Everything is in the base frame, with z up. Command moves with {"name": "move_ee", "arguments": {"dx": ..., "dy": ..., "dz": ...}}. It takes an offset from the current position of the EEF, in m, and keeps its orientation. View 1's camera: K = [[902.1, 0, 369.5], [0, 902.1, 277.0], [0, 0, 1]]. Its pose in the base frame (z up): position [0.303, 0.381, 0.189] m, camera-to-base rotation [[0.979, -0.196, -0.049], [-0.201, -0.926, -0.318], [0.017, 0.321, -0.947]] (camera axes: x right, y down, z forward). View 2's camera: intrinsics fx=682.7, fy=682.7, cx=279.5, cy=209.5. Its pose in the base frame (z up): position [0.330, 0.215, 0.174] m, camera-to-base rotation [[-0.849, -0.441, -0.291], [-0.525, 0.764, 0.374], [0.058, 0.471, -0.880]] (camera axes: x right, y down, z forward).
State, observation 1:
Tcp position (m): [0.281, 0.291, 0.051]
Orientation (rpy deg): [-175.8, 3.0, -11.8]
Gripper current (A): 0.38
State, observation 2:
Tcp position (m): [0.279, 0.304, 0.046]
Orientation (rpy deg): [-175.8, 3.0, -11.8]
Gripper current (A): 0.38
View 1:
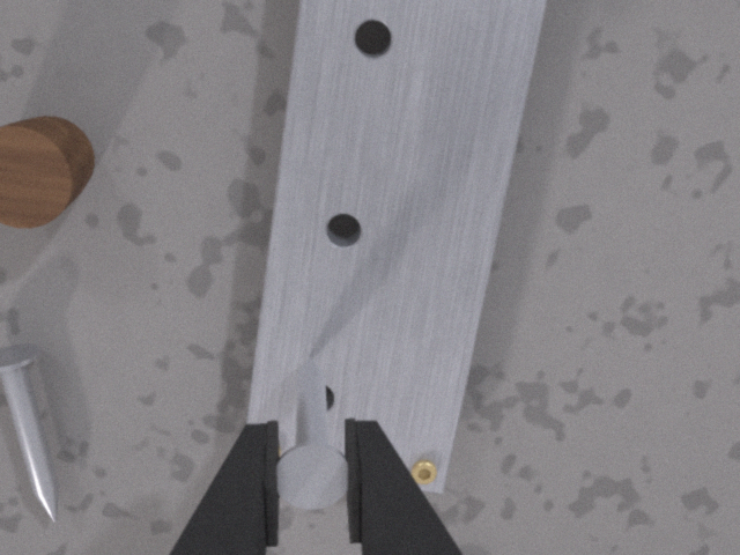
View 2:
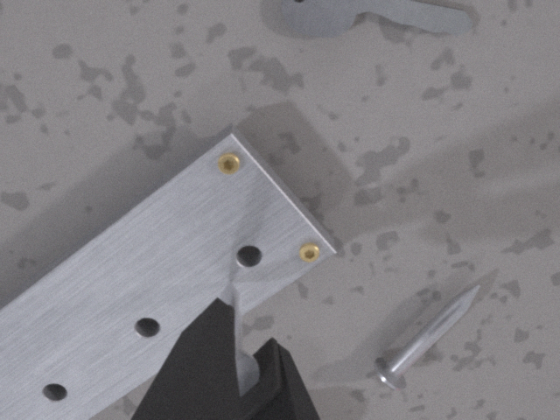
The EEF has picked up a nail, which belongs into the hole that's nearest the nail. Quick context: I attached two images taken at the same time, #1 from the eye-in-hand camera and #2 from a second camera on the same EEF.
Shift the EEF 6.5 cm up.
{"name": "move_ee", "arguments": {"dx": 0.000, "dy": 0.000, "dz": 0.065}}
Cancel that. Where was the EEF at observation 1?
[0.281, 0.291, 0.051]
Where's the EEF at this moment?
[0.279, 0.304, 0.046]
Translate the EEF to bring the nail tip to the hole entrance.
{"name": "move_ee", "arguments": {"dx": 0.000, "dy": -0.010, "dz": 0.000}}
